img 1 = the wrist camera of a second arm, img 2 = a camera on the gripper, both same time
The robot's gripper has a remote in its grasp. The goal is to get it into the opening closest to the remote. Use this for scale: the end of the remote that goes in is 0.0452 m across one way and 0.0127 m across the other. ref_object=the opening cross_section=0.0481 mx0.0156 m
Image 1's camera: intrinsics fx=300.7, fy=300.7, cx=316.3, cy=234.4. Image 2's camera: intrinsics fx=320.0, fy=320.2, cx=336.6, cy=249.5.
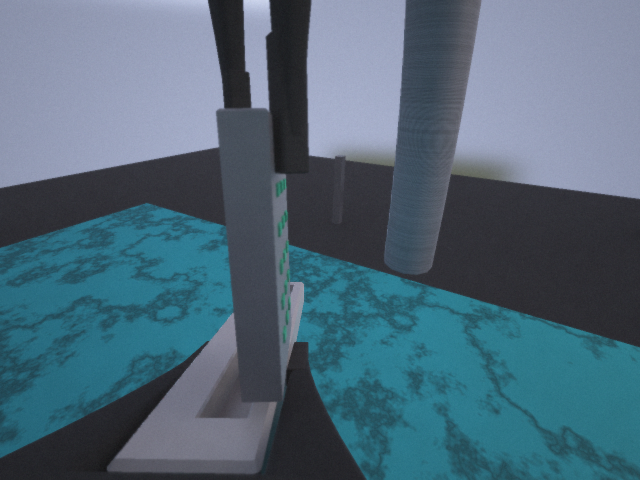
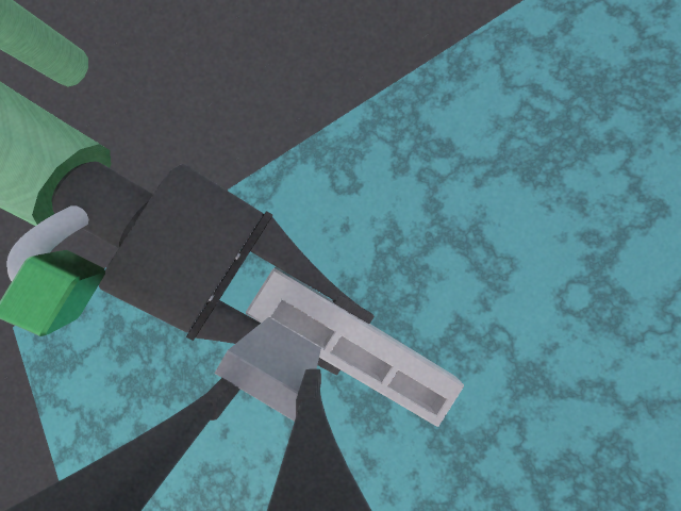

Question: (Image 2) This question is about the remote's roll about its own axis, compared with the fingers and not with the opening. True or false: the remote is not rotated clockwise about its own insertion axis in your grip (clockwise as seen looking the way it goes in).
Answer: False

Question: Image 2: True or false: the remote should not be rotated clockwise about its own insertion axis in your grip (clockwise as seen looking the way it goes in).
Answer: True

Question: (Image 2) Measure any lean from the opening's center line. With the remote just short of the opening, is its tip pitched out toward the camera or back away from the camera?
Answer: Back away from the camera

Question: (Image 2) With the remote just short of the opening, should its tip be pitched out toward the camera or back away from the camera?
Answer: Out toward the camera

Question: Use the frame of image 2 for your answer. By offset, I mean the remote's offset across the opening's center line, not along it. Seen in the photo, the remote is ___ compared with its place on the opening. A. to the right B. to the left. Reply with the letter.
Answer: B

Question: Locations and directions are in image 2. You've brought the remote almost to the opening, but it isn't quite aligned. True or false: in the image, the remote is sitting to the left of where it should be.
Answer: True

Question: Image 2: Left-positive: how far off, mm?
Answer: 8.1 mm

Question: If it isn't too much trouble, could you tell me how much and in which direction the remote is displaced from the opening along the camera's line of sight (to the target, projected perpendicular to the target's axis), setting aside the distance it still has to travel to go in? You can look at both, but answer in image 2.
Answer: 9.6 mm away from the camera

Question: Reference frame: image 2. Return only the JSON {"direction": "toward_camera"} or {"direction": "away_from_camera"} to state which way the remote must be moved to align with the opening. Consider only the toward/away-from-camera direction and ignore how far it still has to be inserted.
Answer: {"direction": "toward_camera"}

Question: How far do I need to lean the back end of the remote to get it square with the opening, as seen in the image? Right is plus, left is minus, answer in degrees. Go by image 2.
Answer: 7°

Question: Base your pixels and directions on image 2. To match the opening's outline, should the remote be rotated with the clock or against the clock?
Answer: with
